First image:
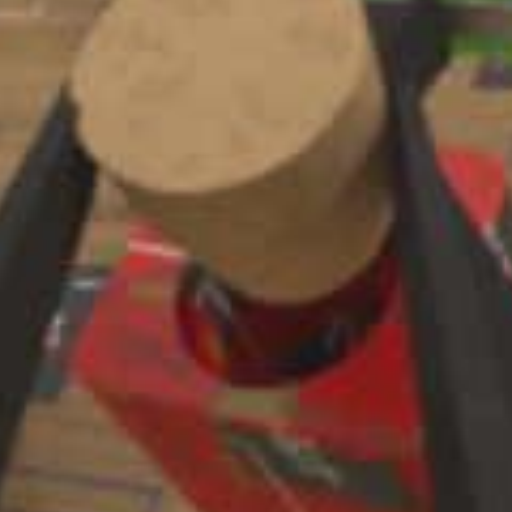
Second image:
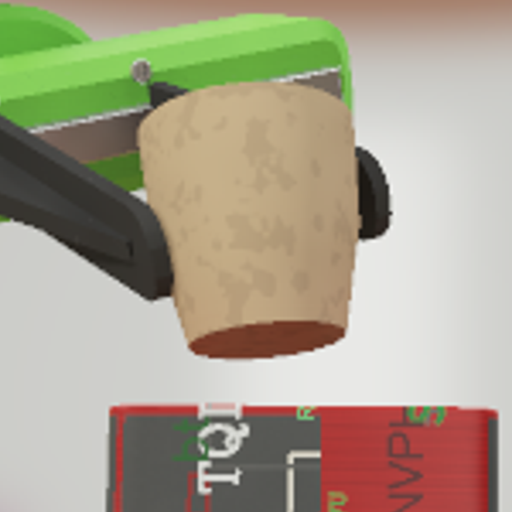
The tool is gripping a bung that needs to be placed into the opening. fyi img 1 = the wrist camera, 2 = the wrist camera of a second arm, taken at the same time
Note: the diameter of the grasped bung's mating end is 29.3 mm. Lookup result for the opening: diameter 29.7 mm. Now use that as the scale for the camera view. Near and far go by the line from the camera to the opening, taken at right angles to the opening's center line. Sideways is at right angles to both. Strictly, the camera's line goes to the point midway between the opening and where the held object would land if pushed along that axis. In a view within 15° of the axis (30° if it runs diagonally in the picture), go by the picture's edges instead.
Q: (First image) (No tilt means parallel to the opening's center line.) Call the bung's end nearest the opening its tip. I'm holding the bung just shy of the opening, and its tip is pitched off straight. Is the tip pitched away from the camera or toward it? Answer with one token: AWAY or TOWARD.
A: AWAY

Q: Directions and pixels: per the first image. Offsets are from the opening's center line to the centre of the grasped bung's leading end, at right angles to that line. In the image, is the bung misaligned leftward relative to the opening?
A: No

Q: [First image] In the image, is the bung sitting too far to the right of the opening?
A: Yes

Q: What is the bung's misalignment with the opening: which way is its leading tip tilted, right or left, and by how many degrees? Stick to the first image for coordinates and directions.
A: Left, 2 degrees
